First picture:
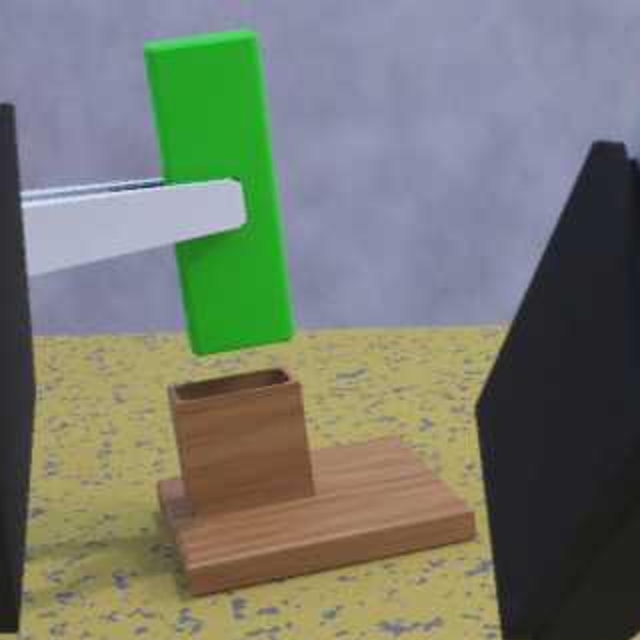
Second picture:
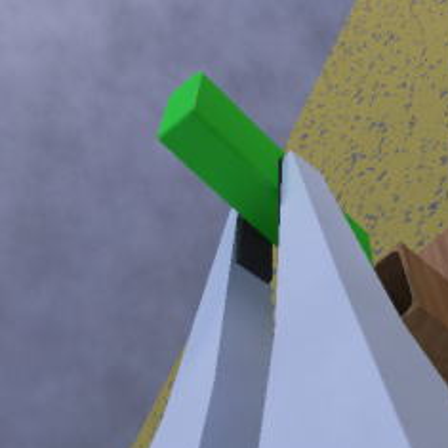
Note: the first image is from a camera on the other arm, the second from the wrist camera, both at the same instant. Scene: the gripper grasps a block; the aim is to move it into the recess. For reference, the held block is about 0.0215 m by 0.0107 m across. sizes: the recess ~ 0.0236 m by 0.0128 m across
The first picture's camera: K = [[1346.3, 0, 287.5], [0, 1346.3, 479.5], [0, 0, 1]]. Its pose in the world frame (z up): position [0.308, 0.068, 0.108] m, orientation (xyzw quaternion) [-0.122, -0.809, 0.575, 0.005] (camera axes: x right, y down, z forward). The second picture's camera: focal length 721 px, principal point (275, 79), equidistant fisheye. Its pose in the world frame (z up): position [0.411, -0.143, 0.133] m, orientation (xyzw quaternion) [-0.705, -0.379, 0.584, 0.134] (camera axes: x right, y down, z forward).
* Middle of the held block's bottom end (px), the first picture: (241, 341)
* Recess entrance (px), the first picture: (232, 384)
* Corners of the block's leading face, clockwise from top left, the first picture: (191, 342), (285, 326), (293, 340), (196, 356)
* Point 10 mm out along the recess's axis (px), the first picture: (225, 338)
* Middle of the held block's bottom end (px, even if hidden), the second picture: (356, 269)
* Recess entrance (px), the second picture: (386, 290)
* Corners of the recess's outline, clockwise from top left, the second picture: (361, 276), (397, 247), (414, 305), (373, 336)
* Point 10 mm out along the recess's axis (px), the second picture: (358, 269)
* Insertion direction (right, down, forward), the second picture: [0.72, 0.63, 0.28]
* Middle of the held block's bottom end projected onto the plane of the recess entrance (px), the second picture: (378, 285)
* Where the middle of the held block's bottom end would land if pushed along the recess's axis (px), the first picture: (247, 379)
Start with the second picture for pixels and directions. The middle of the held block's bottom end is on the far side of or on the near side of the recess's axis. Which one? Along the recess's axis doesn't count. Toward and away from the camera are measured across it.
Far side
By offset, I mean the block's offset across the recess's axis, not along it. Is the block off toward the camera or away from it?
away
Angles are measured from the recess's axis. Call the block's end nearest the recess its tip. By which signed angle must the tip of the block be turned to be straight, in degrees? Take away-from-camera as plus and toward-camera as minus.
-2°
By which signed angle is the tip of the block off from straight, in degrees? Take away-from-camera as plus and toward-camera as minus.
+2°
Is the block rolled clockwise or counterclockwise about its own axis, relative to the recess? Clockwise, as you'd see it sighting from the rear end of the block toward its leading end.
Clockwise
